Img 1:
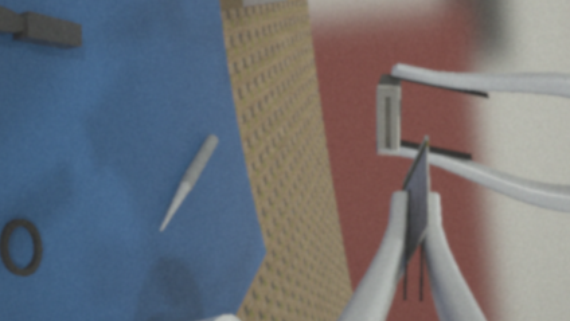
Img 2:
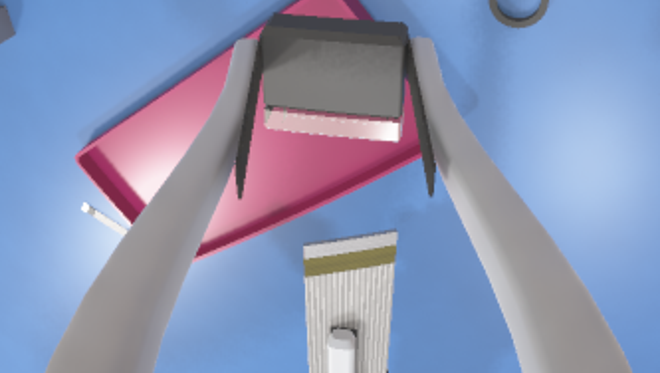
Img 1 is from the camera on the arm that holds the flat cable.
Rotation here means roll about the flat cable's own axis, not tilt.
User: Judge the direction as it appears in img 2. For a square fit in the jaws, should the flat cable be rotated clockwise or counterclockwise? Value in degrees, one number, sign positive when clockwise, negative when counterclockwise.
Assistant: 22.5
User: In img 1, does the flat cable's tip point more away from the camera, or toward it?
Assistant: away
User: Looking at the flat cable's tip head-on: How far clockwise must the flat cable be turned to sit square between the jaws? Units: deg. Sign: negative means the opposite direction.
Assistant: 22.5
